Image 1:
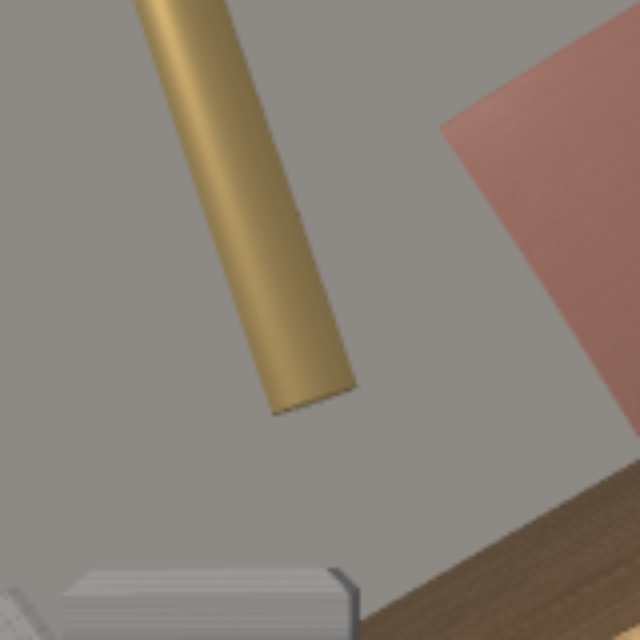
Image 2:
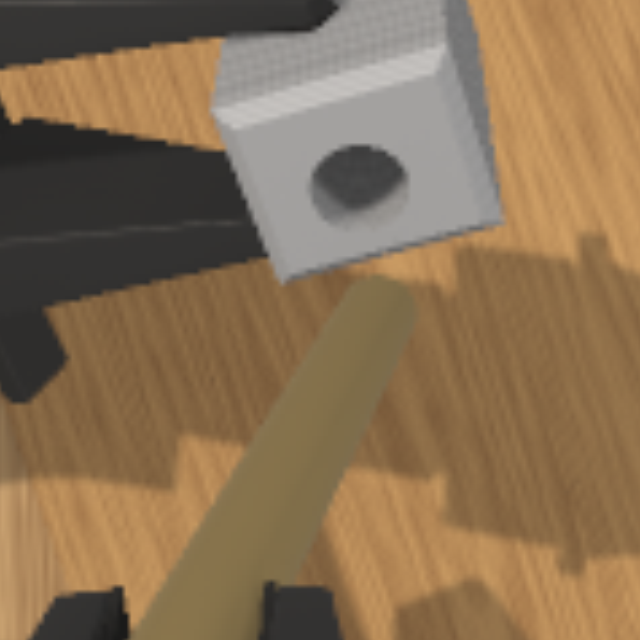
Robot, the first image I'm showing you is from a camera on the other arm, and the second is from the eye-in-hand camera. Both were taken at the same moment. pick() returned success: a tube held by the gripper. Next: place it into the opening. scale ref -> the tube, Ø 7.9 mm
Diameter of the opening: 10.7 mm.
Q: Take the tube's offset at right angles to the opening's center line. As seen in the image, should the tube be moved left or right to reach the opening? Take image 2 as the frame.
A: Left

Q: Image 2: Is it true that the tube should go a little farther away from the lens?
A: No

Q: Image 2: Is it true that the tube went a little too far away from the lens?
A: Yes

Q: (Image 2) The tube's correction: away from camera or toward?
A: Toward the camera.

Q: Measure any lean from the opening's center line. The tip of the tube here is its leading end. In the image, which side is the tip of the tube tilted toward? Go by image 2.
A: Right

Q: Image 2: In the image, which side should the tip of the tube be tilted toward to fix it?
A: Left

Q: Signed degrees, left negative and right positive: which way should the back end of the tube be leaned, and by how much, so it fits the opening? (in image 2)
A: +9.4°

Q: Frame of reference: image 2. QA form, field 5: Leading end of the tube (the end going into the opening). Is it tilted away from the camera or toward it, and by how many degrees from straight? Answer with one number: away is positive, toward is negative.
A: 16.5°

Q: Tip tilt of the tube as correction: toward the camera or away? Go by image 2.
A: As correction, the tip should be tilted 16.5° toward the camera.

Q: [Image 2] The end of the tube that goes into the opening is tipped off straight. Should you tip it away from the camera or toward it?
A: toward
